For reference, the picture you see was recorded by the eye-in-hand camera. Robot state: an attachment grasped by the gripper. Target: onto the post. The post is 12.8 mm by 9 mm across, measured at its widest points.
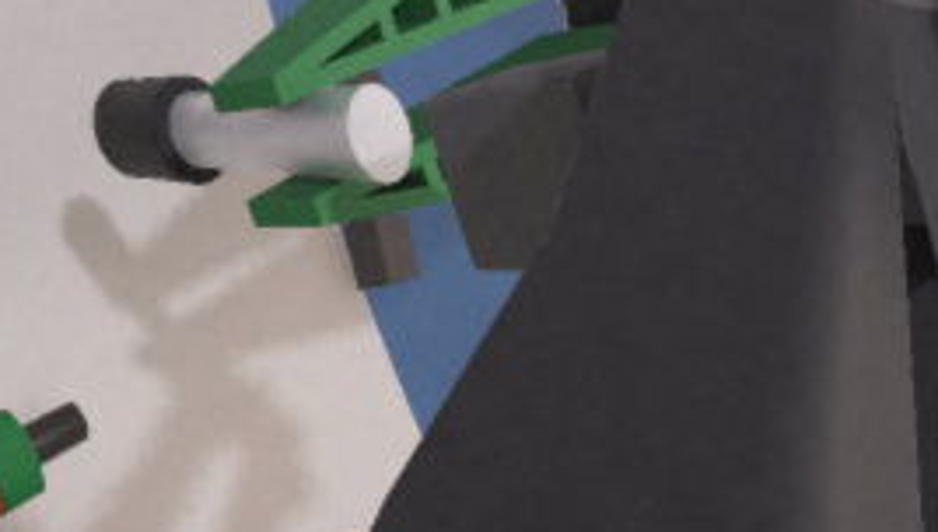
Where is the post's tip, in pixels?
[380, 133]

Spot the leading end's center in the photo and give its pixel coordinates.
[497, 166]

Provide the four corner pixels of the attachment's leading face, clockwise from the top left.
[419, 101], [521, 64], [570, 223], [474, 273]

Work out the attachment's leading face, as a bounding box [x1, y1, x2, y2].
[419, 64, 570, 273]

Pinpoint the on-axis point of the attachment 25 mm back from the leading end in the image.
[667, 147]

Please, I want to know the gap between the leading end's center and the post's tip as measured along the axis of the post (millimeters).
26

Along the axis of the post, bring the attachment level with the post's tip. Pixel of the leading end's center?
[374, 161]

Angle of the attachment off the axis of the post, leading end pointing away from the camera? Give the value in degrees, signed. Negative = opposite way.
-2

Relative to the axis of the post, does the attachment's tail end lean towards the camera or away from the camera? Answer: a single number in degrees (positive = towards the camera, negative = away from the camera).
-2

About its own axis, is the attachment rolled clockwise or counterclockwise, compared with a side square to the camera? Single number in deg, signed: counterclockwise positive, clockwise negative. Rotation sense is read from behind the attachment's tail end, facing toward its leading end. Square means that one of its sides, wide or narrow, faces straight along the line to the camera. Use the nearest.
+14

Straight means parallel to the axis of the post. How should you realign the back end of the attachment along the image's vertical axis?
Tilt it down

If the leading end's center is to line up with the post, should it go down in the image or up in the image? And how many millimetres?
3 mm up

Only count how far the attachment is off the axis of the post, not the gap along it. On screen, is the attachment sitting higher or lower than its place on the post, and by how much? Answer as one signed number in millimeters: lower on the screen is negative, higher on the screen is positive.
-3 mm

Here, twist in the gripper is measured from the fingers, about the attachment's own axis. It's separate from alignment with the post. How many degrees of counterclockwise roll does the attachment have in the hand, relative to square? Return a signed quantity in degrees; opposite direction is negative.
-30

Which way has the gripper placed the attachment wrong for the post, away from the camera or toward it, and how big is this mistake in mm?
Toward the camera, 1 mm.

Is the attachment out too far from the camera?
No

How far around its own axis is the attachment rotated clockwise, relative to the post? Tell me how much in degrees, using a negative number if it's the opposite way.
+3

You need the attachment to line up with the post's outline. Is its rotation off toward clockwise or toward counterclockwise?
It's off toward clockwise.
